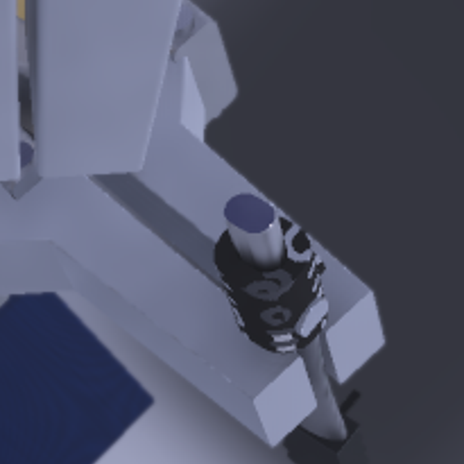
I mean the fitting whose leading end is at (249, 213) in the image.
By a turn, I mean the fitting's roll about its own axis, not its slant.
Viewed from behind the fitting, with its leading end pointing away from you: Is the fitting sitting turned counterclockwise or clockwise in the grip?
clockwise

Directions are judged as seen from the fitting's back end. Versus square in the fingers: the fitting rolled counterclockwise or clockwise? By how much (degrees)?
8° clockwise

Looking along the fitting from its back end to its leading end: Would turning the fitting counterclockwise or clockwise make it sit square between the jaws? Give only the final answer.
counterclockwise
